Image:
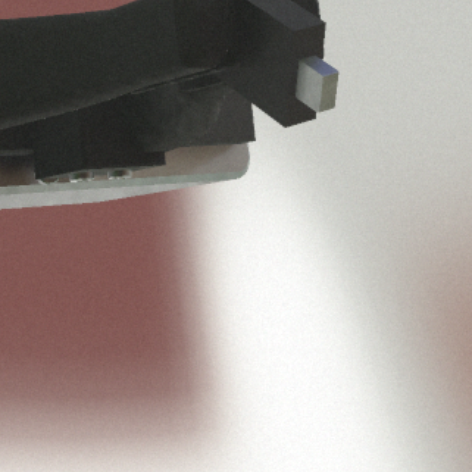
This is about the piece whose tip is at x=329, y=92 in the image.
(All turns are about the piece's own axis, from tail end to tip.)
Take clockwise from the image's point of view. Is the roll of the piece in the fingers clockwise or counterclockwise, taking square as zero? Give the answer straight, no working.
counterclockwise
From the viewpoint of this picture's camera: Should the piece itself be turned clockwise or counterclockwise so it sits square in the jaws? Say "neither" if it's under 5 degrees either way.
clockwise
